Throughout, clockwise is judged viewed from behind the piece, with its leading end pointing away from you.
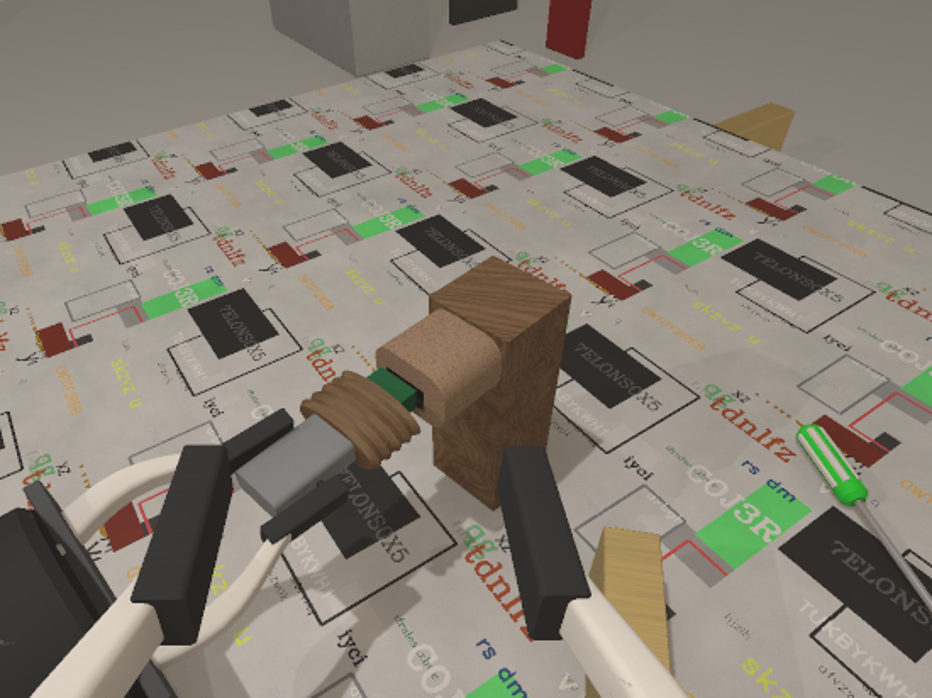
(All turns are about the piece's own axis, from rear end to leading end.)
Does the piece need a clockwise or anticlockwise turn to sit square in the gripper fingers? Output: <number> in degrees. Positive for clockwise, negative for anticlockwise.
15
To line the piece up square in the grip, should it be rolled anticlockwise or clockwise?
clockwise
